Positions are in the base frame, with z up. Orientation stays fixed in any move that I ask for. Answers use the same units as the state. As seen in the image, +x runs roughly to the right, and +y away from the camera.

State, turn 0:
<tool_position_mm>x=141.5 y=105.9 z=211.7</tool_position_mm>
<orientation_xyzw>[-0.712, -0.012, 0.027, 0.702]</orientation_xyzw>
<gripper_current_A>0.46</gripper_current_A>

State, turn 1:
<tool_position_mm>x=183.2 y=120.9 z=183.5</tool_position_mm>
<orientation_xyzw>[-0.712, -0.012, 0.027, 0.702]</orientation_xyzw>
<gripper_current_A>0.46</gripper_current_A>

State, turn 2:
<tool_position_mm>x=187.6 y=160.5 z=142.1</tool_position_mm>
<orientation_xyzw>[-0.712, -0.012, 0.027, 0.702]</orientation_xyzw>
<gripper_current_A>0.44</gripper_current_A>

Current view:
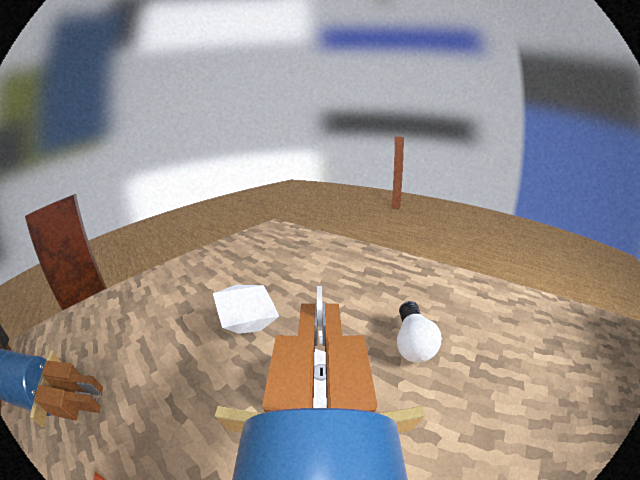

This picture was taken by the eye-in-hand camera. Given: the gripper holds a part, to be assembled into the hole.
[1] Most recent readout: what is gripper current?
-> 0.44 A
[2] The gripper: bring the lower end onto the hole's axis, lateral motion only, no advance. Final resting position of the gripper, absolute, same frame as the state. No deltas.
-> x=187.3 y=160.6 z=142.1
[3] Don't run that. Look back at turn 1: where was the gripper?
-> x=183.2 y=120.9 z=183.5
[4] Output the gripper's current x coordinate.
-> 187.6
